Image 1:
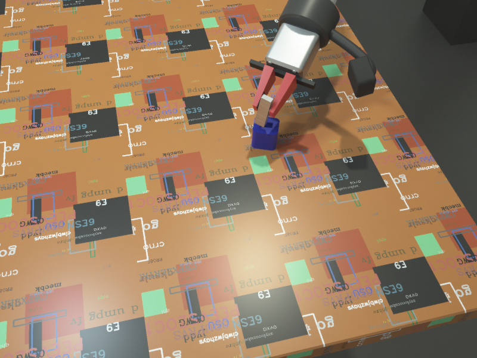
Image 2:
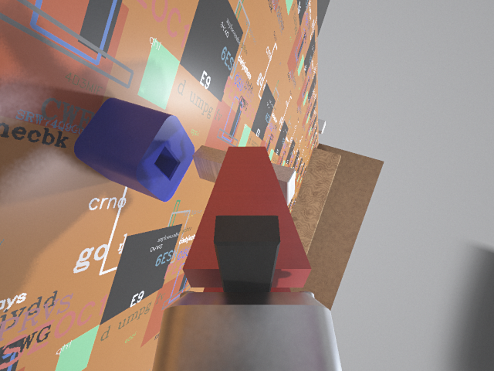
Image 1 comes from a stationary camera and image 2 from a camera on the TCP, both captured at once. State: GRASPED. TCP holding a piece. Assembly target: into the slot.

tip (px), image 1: (260, 123)
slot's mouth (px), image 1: (266, 124)
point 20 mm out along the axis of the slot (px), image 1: (267, 113)
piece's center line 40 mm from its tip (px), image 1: (266, 101)
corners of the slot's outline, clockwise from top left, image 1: (261, 121), (272, 122), (271, 127), (260, 126)
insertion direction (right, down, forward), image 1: [-0.03, 0.62, 0.78]
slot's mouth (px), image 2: (168, 163)
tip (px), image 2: (200, 161)
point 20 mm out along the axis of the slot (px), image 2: (207, 177)
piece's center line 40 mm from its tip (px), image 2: (278, 184)
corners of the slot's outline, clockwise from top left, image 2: (166, 145), (179, 162), (170, 179), (155, 163)
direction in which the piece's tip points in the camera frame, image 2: [-0.88, -0.27, 0.39]
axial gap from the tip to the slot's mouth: 9.0 mm
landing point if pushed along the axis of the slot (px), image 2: (184, 156)
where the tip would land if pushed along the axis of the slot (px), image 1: (259, 128)

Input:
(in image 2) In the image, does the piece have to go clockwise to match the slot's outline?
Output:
No.

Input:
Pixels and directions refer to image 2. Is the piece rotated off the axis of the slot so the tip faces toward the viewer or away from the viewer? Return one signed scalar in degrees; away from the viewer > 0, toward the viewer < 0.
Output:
8

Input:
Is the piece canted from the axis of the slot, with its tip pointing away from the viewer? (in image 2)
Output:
yes

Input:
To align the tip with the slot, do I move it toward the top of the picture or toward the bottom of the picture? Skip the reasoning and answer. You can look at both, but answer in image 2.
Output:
down

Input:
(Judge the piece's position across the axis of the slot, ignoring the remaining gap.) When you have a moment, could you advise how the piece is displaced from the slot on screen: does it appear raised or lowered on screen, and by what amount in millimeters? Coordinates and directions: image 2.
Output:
Raised, 5.4 mm

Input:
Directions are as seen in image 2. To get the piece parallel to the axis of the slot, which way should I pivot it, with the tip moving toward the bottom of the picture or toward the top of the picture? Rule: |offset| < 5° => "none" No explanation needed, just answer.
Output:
none

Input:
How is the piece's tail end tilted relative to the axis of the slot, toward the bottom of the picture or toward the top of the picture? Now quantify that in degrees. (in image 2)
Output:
up, 2°

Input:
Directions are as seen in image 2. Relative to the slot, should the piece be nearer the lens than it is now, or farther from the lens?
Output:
Nearer

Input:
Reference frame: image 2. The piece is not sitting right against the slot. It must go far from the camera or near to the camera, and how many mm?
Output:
Near to the camera, by 10.9 mm.

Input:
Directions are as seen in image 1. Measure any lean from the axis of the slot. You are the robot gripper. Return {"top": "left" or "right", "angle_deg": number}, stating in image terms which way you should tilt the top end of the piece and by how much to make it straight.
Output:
{"top": "left", "angle_deg": 8}
